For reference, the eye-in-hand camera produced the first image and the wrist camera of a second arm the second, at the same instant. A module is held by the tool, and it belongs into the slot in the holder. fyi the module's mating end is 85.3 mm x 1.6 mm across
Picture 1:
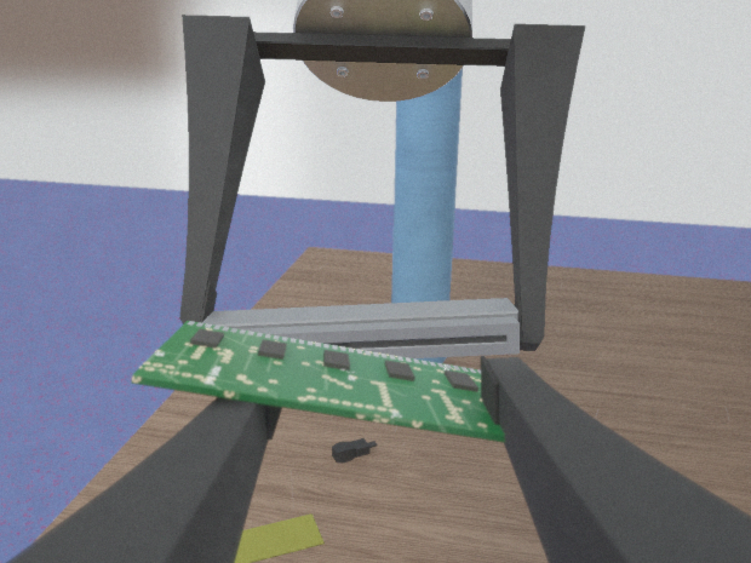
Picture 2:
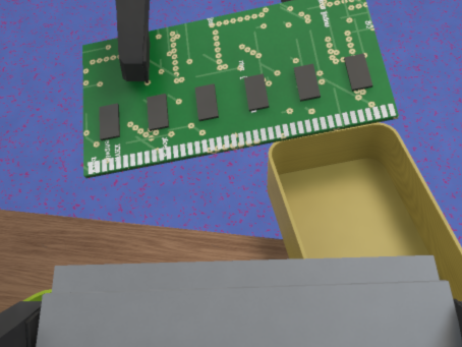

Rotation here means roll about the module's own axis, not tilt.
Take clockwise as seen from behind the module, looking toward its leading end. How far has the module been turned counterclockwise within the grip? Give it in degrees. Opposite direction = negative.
-13
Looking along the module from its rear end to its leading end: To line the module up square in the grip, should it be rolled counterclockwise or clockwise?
counterclockwise
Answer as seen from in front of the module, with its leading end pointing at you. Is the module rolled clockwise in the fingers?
no
